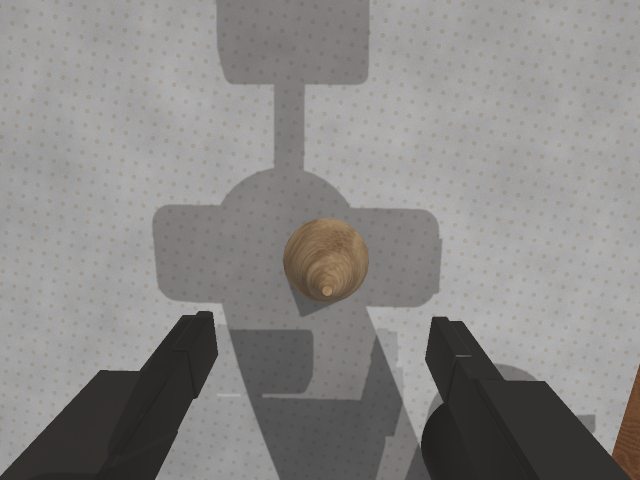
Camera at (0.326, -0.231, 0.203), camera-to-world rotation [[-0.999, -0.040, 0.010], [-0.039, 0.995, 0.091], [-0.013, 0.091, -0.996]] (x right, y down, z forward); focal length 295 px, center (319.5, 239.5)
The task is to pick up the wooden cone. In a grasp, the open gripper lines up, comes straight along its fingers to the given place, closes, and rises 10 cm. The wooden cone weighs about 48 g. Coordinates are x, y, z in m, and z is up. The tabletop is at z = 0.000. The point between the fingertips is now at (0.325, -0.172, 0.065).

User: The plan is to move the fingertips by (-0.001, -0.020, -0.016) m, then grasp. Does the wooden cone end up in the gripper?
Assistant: Yes

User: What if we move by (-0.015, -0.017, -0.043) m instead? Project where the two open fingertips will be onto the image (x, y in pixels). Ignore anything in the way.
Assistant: (265, 281) and (430, 284)

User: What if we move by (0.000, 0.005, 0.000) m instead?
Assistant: (215, 343) and (427, 348)

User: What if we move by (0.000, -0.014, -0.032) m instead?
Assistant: (235, 288) and (410, 292)
